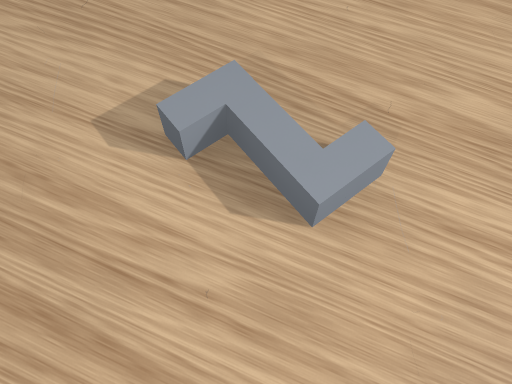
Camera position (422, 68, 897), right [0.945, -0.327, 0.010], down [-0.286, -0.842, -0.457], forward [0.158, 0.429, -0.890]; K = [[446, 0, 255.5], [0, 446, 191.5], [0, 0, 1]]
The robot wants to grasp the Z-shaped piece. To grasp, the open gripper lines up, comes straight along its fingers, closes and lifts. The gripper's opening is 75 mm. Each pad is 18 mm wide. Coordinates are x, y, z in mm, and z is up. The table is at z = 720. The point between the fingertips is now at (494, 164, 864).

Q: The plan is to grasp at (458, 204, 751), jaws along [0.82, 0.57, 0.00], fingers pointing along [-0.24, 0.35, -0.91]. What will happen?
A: The fingers miss it, and close on air.
